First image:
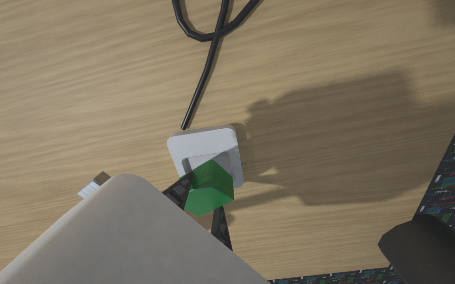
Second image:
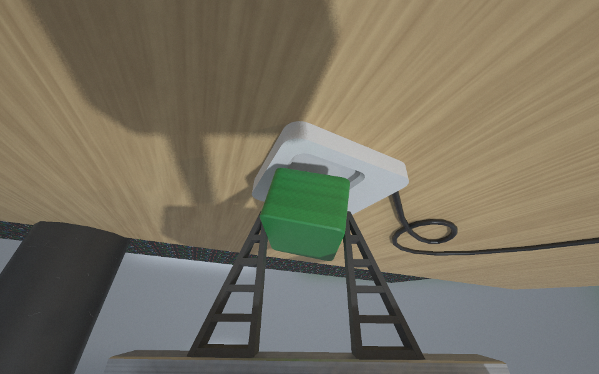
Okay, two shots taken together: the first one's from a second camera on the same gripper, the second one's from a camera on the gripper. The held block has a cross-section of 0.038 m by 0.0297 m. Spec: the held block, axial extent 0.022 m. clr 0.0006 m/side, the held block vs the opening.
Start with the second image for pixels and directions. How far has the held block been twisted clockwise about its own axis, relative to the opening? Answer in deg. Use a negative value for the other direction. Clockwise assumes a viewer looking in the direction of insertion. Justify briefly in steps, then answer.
Across its leading end, its midline runs from [280, 192] to [342, 202]
Matched to the opening, that would run from [282, 184] to [337, 208]
So it's rolled about 27° anticlockwise
So: -27
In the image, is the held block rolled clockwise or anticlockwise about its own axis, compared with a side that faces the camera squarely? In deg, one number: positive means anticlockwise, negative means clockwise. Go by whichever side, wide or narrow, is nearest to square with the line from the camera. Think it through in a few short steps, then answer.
Across its leading end, its midline runs from [280, 192] to [342, 202]
Square to the camera, that would run from [280, 190] to [341, 203]
So it's rolled about 4° anticlockwise
So: +4
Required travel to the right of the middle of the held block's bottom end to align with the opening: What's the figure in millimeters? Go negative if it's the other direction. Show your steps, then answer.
Leading end at [311, 197], opening at [311, 186]
Gap along the axis ≈ 7.4 mm
Pushed straight in, it lands at [311, 183]
Its miss has a component of 0.5 px to the left
Scale that way ≈ 2.1 px/mm
Offset = 0.5 / 2.1 = 0.2 mm
So: +0.2
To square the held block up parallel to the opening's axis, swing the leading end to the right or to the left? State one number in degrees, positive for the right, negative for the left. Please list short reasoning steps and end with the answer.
Leading end at [311, 197]
20 mm back along its center line: [302, 238]
If it were straight, that would be at [309, 240]
The difference has a component of 7.6 px to the left
At about 2.45 px/mm, that's 7.6 / 2.45 = 3.1 mm
Its tail end leans asin(3.1 / 20) = 9° that way, so its leading end points to the right
So: -9
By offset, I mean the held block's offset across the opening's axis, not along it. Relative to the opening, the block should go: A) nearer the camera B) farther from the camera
B
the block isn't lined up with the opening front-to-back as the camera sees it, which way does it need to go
back, away from the camera
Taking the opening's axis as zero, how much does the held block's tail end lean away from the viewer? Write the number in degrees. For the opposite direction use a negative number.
-4
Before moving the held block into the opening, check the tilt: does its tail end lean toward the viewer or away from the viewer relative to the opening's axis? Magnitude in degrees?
4° toward
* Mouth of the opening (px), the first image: [209, 171]
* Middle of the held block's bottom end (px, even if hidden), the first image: [205, 178]
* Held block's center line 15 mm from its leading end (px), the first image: [204, 193]
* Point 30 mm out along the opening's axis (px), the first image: [205, 196]
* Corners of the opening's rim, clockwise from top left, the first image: [182, 159], [228, 153], [233, 181], [192, 186]
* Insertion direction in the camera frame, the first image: [-0.01, -0.48, 0.88]
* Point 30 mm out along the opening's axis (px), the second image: [310, 248]
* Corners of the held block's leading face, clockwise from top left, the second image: [276, 166], [349, 178], [336, 220], [283, 210]
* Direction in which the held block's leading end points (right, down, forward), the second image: [0.20, -0.83, 0.53]
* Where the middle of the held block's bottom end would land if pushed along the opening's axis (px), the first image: [206, 172]
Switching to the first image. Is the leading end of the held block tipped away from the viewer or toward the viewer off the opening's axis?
Toward
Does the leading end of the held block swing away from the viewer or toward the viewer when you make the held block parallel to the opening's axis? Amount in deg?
9° away
